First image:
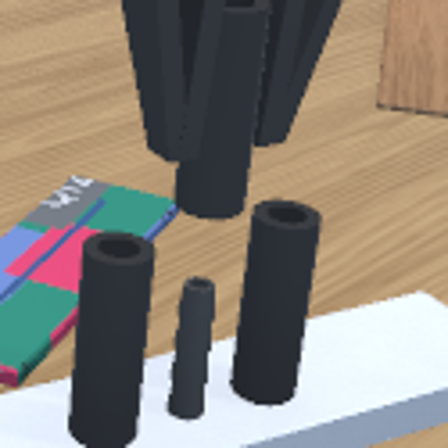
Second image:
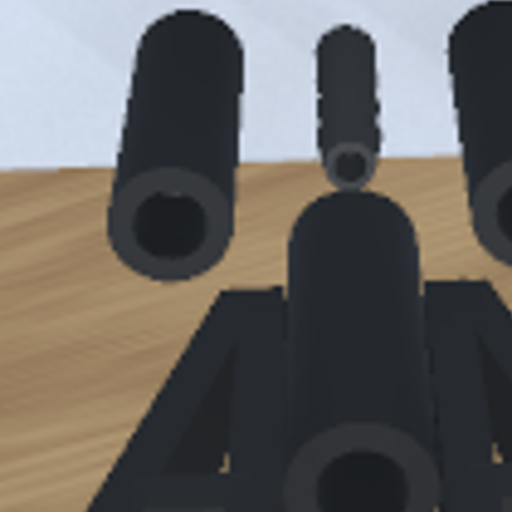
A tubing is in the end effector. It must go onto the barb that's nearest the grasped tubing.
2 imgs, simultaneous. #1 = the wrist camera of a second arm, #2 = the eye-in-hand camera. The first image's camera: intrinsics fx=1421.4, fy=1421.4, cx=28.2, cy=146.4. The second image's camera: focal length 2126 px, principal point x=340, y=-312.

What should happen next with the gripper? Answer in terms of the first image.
It's lined up and straight, so guide it straight on.
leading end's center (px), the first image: x=208, y=205
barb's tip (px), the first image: x=199, y=283
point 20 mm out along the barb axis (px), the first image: x=213, y=163
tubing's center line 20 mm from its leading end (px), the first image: x=223, y=78
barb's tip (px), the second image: x=350, y=166
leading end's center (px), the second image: x=353, y=245
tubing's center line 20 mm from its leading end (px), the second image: x=358, y=390
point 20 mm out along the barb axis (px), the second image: x=354, y=291
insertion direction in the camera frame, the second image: [-0.01, -0.27, 0.96]
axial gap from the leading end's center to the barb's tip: 13.2 mm
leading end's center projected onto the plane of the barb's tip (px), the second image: x=350, y=166
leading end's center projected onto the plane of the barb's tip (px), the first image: x=199, y=283
